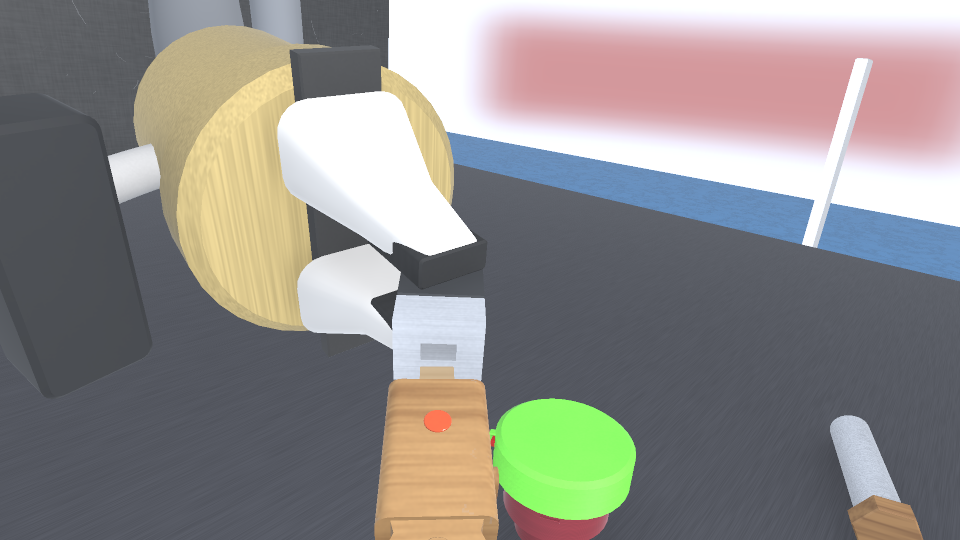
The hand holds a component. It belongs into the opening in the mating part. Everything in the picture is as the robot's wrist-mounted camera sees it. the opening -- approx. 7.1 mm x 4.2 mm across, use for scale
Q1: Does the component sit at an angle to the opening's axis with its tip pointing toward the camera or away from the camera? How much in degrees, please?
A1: toward, 1°
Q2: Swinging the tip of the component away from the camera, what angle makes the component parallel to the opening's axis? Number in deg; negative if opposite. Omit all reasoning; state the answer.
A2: 1
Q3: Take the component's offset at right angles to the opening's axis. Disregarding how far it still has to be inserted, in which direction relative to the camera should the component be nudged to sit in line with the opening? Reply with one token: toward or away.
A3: toward
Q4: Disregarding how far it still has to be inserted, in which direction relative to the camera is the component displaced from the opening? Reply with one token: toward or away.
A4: away
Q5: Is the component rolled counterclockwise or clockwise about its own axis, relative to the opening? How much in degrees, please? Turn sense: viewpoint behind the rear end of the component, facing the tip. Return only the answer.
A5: 0°
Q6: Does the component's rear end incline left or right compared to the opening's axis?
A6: right
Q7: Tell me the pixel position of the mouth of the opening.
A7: (438, 352)
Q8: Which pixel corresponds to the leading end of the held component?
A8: (436, 373)
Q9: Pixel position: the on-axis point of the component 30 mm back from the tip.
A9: (436, 512)
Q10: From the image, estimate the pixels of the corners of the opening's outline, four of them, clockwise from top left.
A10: (420, 343), (456, 344), (455, 360), (420, 359)
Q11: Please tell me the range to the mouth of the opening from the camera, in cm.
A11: 11.0 cm
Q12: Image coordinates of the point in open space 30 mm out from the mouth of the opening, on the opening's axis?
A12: (430, 480)
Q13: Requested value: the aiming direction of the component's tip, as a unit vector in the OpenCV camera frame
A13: [-0.06, -0.54, 0.84]
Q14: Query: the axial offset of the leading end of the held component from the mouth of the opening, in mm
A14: 3 mm
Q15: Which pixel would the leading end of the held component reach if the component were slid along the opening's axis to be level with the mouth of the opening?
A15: (437, 362)
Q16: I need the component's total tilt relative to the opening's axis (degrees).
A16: 3°
